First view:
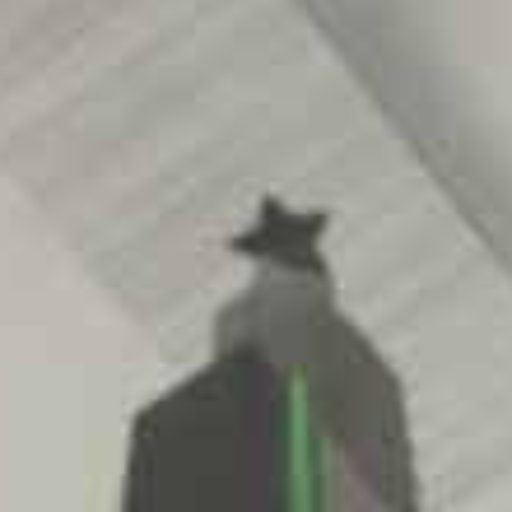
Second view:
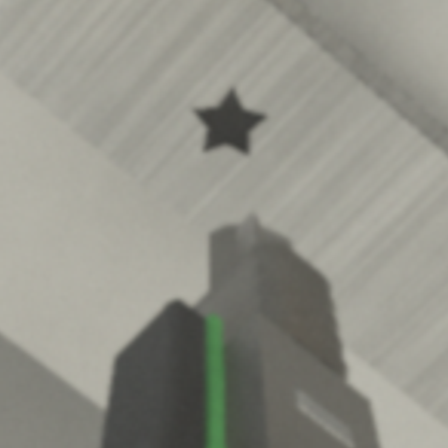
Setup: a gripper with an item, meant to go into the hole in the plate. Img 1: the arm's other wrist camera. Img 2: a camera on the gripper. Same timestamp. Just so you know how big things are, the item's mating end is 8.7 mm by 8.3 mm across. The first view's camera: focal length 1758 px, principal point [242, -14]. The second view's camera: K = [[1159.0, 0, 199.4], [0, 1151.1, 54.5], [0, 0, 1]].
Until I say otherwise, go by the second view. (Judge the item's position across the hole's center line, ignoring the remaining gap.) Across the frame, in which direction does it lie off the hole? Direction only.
right

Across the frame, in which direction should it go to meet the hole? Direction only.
left

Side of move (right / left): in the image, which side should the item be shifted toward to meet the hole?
Left

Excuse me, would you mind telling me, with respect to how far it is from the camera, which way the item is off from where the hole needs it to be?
Too far from the camera

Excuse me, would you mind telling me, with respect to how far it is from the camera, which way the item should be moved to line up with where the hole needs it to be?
Nearer the camera

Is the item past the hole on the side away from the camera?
Yes
